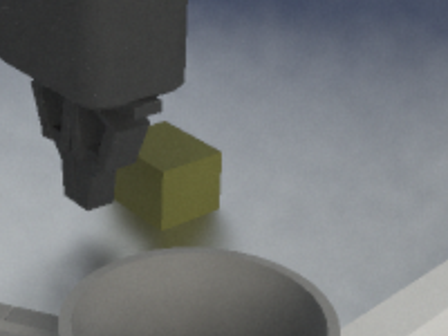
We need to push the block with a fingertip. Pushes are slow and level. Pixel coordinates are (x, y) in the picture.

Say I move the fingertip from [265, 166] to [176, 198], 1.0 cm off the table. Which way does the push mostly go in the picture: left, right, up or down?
left

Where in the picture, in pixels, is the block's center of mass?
[163, 173]

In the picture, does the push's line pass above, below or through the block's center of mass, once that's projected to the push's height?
Below it

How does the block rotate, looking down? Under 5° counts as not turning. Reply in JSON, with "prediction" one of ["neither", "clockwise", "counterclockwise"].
{"prediction": "clockwise"}
